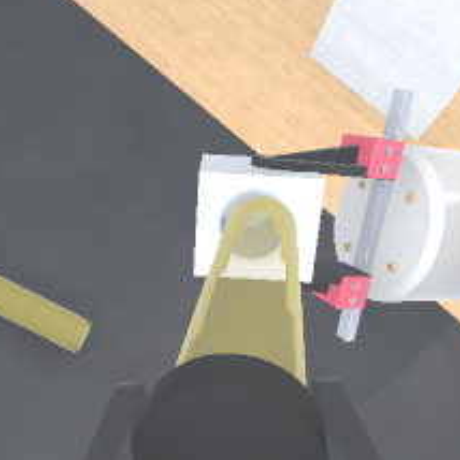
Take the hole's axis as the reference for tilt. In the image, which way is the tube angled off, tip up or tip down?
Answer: Tip up
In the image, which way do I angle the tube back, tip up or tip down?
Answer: Tip down
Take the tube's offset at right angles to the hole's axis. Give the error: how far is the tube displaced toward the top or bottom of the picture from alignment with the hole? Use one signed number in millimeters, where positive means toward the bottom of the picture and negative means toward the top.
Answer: -5.5 mm
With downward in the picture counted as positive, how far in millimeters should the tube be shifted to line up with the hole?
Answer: +5.5 mm
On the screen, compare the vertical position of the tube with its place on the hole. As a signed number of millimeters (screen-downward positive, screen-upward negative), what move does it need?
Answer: +5.5 mm
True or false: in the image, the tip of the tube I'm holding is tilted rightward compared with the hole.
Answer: True
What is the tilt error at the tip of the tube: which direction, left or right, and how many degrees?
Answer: Right, 6°
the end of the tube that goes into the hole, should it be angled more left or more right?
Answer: left
